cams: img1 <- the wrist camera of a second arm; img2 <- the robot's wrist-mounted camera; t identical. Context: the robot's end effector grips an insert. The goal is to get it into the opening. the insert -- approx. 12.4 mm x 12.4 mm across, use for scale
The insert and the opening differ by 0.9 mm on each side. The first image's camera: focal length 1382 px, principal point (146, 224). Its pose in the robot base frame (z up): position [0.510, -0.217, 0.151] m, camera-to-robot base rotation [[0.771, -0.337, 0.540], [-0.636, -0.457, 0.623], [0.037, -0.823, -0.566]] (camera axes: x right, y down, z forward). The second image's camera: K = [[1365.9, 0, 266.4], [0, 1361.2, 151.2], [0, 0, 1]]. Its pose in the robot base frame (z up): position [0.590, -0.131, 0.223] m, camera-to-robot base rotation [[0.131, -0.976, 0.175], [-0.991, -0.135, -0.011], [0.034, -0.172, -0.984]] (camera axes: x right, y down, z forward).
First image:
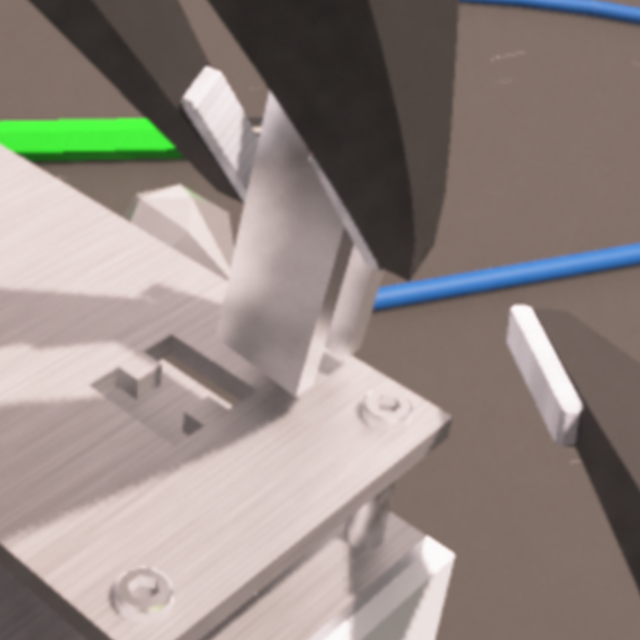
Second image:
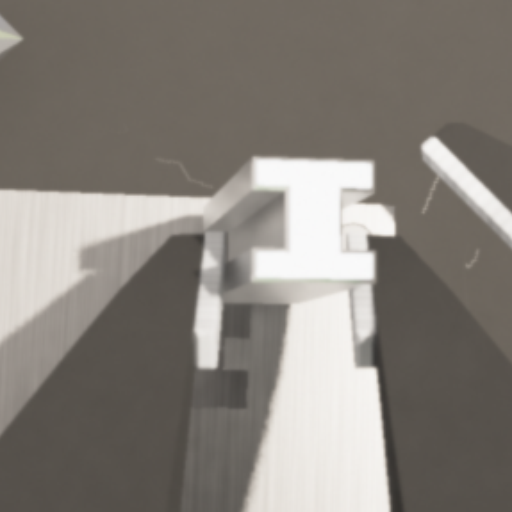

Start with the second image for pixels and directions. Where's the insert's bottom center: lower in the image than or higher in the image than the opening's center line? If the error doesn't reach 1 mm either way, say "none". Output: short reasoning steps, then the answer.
Bottom at (250, 255), opening at (195, 352)
Gap along the axis ≈ 3.5 mm
Pushed straight in, it lands at (249, 258)
Its miss has a component of 94.5 px up in the image
Scale that way ≈ 7.66 px/mm
Offset = 94.5 / 7.66 = 12.3 mm
So: Higher
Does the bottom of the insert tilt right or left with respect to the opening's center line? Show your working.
Bottom at (250, 255)
30 mm back along its center line: (292, 232)
If it were straight, that would be at (256, 228)
The difference has a component of 35.9 px right
At about 9.3 px/mm, that's 35.9 / 9.3 = 3.9 mm
Its tail end leans asin(3.9 / 30) = 7° that way, so its bottom points left
So: Left
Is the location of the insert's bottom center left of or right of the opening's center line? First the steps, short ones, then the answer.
Bottom at (250, 255), opening at (195, 352)
Gap along the axis ≈ 3.5 mm
Pushed straight in, it lands at (249, 258)
Its miss has a component of 54.2 px right
Scale that way ≈ 7.66 px/mm
Offset = 54.2 / 7.66 = 7.1 mm
So: Right
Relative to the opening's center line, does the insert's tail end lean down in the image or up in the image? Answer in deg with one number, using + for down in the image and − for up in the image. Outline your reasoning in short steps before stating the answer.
Bottom at (250, 255)
30 mm back along its center line: (292, 232)
If it were straight, that would be at (256, 228)
The difference has a component of 3.3 px down in the image
At about 9.22 px/mm, that's 3.3 / 9.22 = 0.4 mm
Its tail end leans asin(0.4 / 30) = 1° that way, so its bottom points up in the image
So: +1
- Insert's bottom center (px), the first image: (287, 345)
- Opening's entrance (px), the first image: (172, 387)
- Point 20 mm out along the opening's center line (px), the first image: (181, 249)
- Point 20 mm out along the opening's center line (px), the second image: (191, 347)
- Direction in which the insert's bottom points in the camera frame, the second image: [-0.16, 0.16, 0.97]
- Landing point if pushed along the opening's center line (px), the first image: (284, 367)
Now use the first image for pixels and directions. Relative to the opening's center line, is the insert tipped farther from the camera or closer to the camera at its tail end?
Closer
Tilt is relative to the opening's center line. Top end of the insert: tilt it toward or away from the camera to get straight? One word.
away
